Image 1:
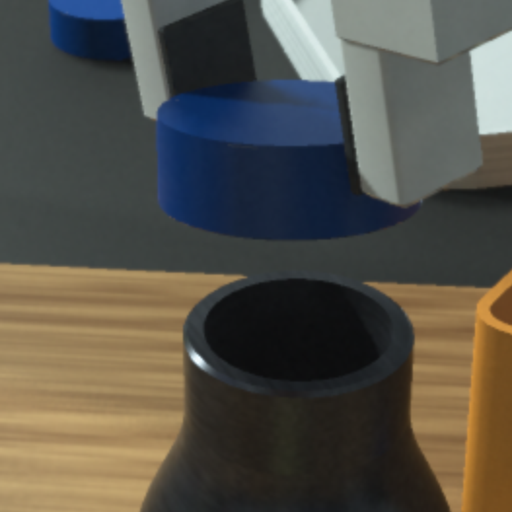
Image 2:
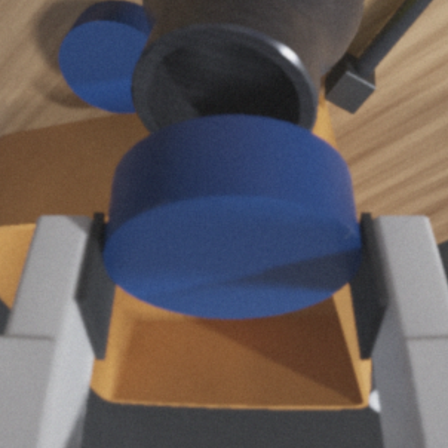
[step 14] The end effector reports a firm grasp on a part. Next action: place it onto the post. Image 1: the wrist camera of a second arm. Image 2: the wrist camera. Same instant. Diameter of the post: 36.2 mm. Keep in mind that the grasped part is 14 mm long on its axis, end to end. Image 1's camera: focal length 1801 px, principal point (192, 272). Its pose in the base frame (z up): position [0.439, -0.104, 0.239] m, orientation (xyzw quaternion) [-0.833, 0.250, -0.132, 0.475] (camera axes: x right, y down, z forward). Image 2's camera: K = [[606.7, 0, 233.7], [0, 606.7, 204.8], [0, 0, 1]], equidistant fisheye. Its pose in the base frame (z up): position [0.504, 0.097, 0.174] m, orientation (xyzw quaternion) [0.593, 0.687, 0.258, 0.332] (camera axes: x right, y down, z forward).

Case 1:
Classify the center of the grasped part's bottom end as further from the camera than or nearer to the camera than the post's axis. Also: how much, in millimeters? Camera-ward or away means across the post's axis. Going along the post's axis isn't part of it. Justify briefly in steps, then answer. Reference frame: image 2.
Image 2: leading end at (232, 194), post at (222, 106)
Image 1: leading end at (289, 200), post at (298, 327)
Let g be the gap along the axis, d the offset away from image 2's camera, and s the offset to the right in image 2
s ≈ 5.2 mm
In image 2 it looks 13.8 mm out along the axis: 0.65 g + 0.76 d - 0.03 s = 13.8
In image 1 it looks -1.6 mm across the axis (right is positive): 0.86 d - 0.51 s = -1.6
Solving: g = 20.0 mm, d = 1.2 mm
=> 1.2 mm further
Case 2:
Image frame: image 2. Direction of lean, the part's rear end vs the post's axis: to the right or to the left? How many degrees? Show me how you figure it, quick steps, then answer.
Leading end at (232, 194)
10 mm back along its center line: (232, 245)
If it were straight, that would be at (222, 240)
The difference has a component of 11.2 px to the right
At about 6.32 px/mm, that's 11.2 / 6.32 = 1.8 mm
Its rear end leans asin(1.8 / 10) = 10° that way, so its leading end points to the left
=> 10 degrees right
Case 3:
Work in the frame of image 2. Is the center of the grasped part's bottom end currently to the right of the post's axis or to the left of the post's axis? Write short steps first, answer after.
Leading end at (232, 194), post at (222, 106)
Gap along the axis ≈ 19.8 mm
Pushed straight on, it lands at (247, 117)
Its miss has a component of 27.6 px to the right
Scale that way ≈ 5.28 px/mm
Offset = 27.6 / 5.28 = 5.2 mm
=> Right
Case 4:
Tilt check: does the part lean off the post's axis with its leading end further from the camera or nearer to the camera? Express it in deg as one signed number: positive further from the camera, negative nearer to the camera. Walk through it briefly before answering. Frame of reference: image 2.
If it were straight, the part would be seen about 49° from end-on
It's seen about 55° from end-on
Its rear end leans 55 - 49 = 6° further from the camera, so its leading end points nearer to the camera
=> -6
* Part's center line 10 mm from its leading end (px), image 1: (289, 136)
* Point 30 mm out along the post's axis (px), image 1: (300, 156)
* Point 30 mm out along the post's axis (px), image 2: (190, 229)
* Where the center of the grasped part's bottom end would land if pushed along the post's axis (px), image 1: (288, 310)
